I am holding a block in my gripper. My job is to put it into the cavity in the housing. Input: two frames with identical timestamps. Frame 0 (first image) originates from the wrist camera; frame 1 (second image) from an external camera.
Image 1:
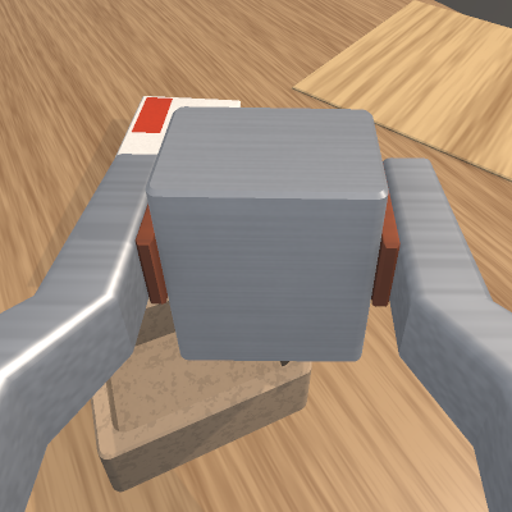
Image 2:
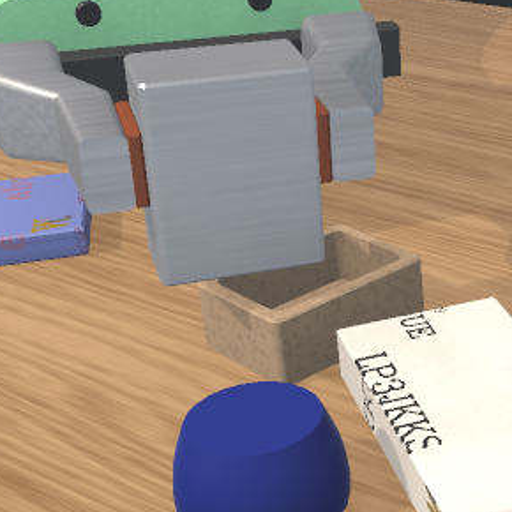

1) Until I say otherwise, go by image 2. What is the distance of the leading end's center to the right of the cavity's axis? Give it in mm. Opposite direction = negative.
-13.2

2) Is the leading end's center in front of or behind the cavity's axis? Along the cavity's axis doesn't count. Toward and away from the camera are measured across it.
in front

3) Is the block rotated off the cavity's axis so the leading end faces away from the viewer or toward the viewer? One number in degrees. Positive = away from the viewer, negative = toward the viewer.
1

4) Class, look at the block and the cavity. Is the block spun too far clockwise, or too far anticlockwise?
clockwise

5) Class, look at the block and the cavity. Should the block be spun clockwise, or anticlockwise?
anticlockwise

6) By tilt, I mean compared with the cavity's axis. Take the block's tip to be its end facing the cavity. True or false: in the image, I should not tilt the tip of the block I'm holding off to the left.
True

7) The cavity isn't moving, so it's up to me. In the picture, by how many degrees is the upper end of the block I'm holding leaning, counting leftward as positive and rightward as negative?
-2°
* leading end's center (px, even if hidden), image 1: [273, 310]
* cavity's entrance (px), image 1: [194, 342]
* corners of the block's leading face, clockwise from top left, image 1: [200, 267], [349, 269], [358, 360], [183, 358]
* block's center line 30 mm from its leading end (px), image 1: [271, 182]
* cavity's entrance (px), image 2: [310, 268]
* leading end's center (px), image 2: [236, 254]
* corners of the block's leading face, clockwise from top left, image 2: [151, 246], [300, 224], [323, 262], [165, 287]
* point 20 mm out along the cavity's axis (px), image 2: [298, 171]
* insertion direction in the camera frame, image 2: [0.03, 0.89, 0.46]
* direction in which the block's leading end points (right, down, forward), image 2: [-0.01, 0.89, 0.46]
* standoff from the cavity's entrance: 6.9 mm
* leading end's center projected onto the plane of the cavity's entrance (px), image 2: [241, 288]
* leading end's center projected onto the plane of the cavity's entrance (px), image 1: [272, 332]
